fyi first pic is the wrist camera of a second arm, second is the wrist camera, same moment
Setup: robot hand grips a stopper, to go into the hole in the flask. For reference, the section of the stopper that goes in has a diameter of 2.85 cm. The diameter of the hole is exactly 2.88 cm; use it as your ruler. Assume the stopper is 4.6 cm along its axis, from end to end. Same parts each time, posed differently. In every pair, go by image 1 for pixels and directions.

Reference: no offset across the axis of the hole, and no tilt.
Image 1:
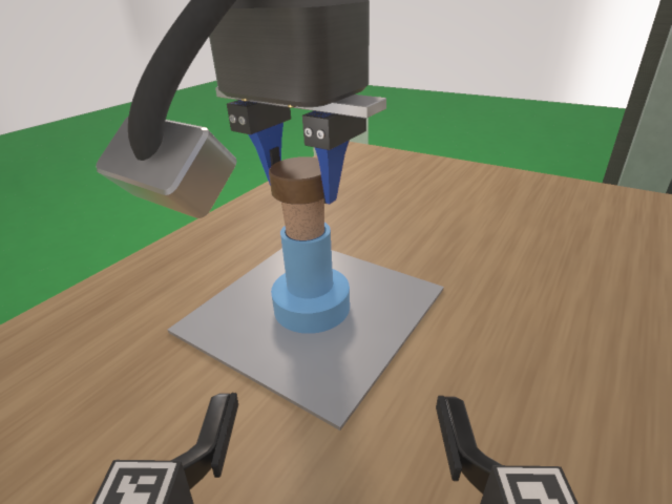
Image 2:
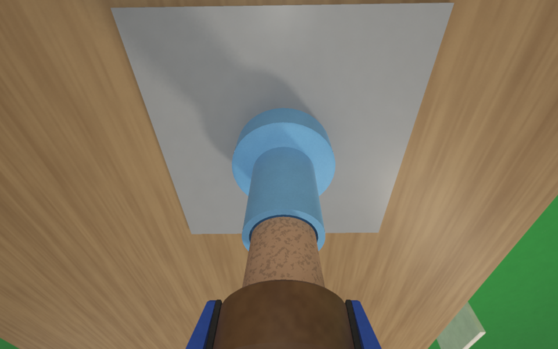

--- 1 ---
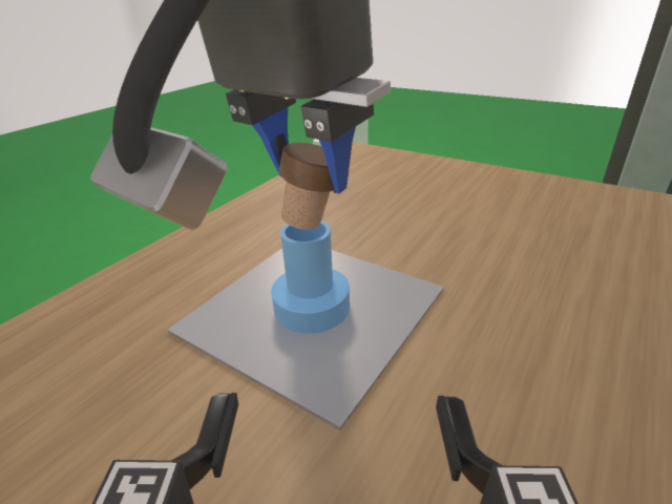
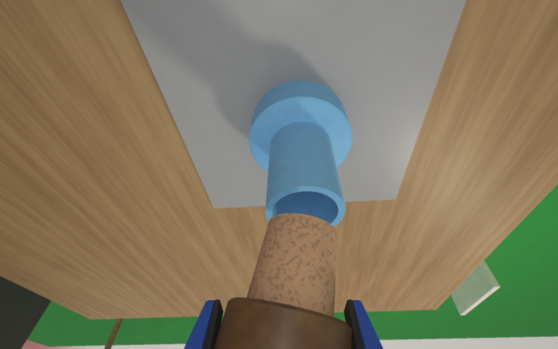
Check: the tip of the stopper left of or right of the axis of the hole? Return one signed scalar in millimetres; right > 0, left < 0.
-2.3
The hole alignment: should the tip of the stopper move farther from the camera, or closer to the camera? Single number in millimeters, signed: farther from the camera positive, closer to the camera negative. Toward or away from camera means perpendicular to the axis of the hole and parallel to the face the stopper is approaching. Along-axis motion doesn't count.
5.1
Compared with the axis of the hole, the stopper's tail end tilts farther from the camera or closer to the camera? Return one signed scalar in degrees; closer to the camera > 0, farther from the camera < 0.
-0.3
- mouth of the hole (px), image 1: (305, 230)
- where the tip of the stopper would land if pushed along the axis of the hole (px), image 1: (302, 234)
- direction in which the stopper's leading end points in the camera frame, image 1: [-0.24, 0.84, 0.49]
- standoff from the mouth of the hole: 11.8 mm

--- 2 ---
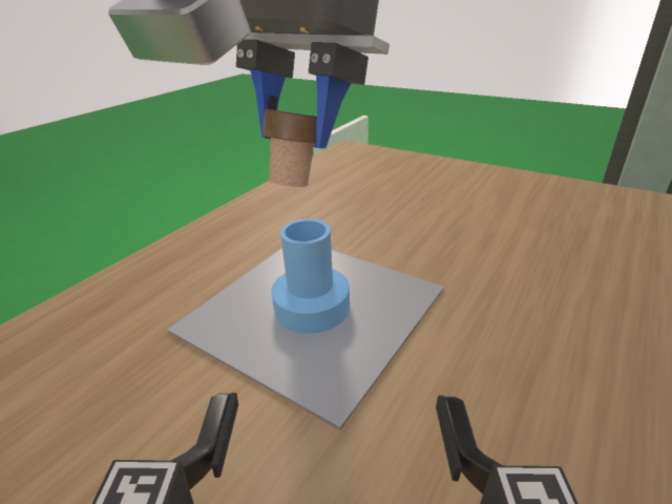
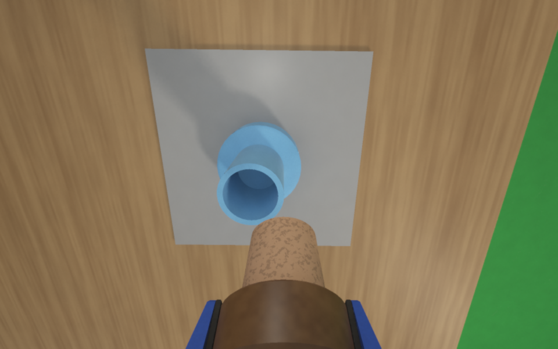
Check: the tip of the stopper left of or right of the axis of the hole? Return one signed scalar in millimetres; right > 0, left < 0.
-8.5
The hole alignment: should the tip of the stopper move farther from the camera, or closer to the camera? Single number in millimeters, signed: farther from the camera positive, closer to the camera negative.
-16.4
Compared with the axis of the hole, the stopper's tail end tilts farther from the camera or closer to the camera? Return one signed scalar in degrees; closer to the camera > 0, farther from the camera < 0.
-13.8
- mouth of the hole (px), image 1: (305, 230)
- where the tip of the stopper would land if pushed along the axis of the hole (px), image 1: (292, 220)
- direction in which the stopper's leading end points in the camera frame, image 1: [-0.13, 0.95, 0.30]
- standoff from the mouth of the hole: 29.3 mm

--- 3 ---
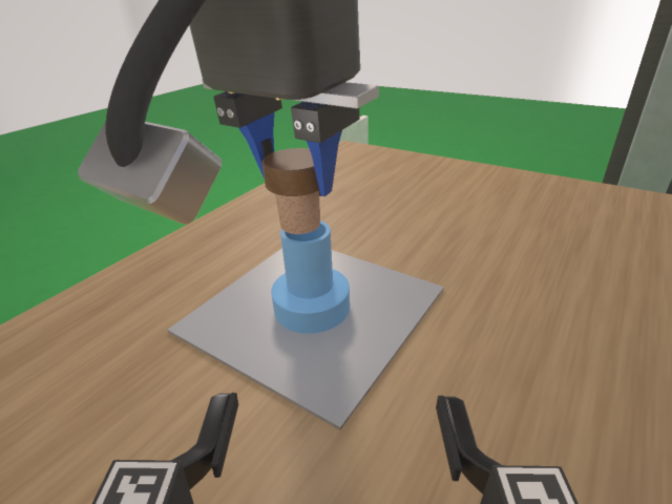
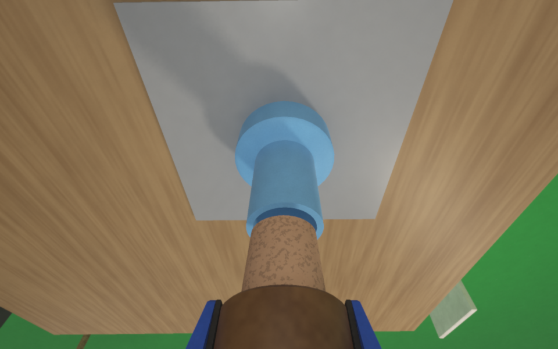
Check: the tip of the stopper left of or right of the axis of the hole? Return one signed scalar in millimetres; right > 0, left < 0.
-3.0
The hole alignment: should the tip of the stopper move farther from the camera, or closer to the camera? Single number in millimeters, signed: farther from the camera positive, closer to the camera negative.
4.4
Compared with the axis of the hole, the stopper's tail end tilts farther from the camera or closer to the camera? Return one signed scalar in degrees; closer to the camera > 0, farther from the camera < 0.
0.0
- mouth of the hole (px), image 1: (305, 230)
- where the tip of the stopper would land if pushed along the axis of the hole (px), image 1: (301, 234)
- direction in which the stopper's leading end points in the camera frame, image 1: [0.04, 0.84, 0.54]
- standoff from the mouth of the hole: 7.8 mm

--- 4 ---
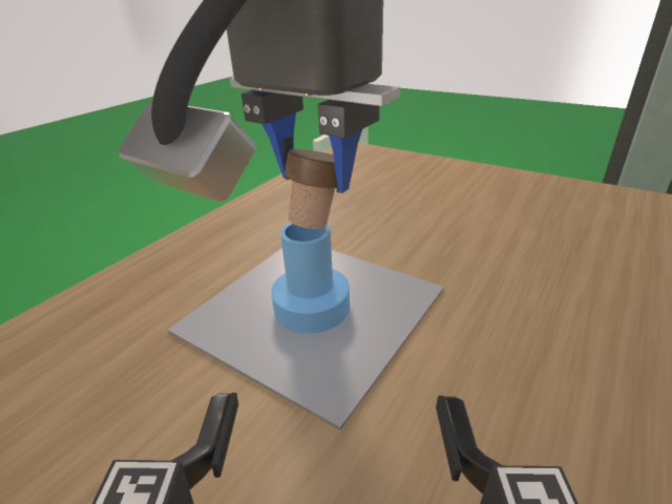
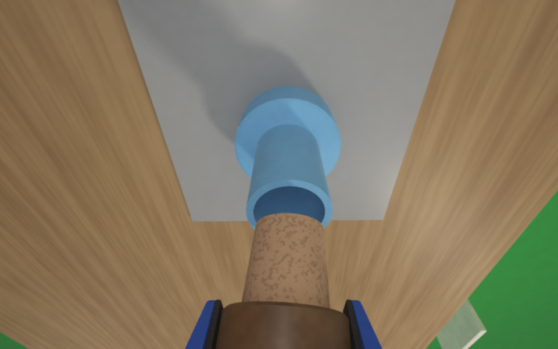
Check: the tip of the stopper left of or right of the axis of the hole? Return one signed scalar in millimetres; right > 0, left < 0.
2.0
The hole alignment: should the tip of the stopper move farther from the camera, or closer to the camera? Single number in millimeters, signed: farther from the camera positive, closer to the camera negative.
-2.5
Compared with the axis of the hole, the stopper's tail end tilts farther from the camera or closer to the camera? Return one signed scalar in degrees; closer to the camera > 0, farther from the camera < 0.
-10.6
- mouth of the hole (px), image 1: (305, 230)
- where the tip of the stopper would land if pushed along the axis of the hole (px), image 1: (308, 228)
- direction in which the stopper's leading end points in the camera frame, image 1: [-0.18, 0.92, 0.34]
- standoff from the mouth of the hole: 5.3 mm

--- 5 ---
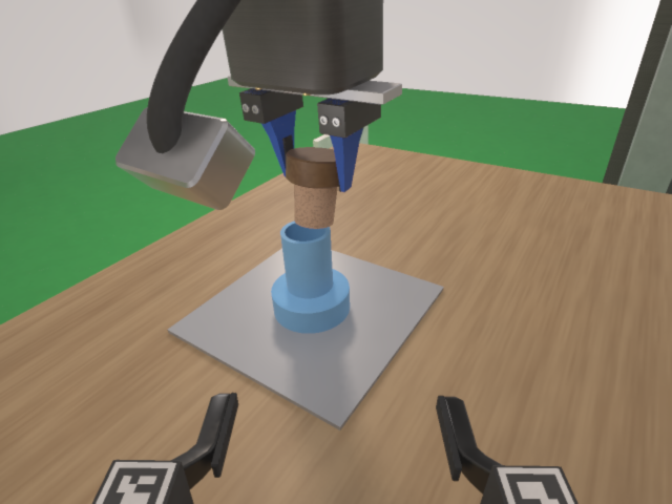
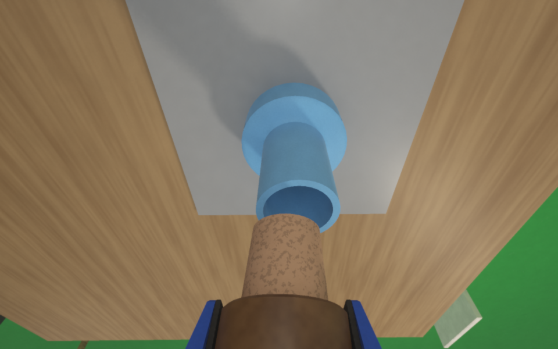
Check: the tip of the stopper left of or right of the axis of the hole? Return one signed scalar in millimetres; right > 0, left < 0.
6.4
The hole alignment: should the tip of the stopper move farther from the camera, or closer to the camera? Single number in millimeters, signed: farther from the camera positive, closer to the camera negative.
-0.2
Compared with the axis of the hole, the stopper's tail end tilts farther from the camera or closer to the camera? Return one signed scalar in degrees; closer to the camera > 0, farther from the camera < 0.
-5.6
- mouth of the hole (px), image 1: (305, 230)
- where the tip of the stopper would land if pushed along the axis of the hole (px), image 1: (314, 229)
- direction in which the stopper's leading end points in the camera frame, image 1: [-0.07, 0.90, 0.44]
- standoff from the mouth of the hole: 7.0 mm
